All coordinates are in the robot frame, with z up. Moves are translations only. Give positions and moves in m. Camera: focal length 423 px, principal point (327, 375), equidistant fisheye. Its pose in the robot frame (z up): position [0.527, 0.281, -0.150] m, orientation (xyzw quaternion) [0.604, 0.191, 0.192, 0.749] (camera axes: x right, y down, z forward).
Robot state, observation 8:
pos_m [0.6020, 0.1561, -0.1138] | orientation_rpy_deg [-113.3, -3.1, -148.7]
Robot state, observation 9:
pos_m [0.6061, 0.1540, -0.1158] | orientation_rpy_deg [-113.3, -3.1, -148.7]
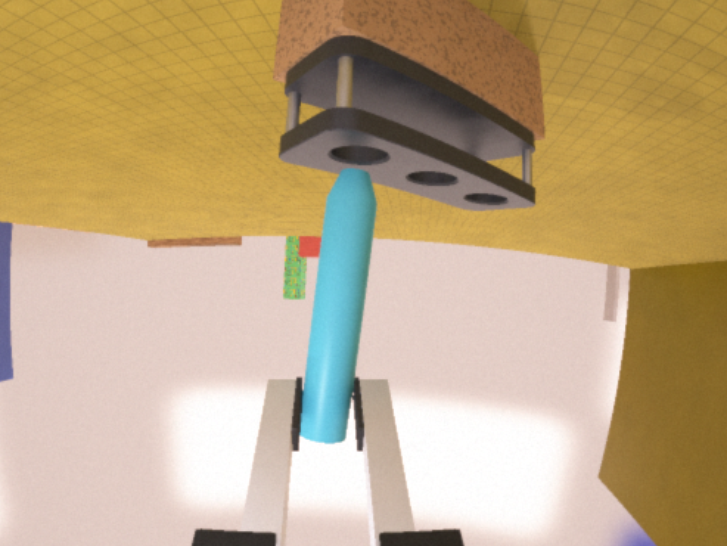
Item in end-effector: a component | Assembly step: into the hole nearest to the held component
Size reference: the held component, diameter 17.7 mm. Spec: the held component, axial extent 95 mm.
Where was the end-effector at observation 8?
[0.6020, 0.1561, -0.1138]

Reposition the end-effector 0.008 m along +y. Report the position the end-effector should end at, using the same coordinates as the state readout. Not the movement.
[0.6061, 0.1620, -0.1158]
